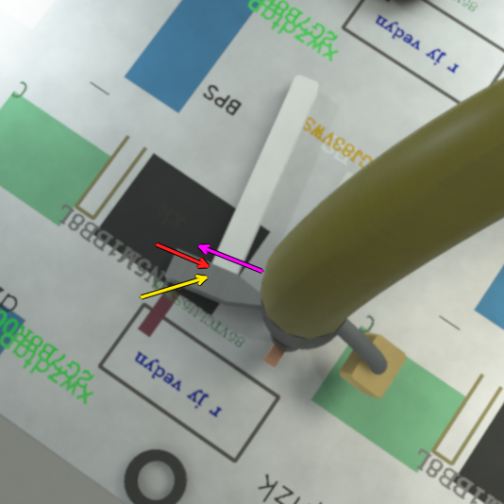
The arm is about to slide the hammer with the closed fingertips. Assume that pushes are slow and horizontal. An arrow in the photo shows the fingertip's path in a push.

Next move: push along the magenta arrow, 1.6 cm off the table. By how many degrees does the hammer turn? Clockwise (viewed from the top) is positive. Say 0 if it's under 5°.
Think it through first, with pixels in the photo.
The push goes from (261, 271) to (200, 246).
In the photo, it goes mostly left.
The center of mass is at (220, 270).
The push's line passes above the center of mass.
Pushing left, above the center of mass, turns it counterclockwise.
Answer: -27
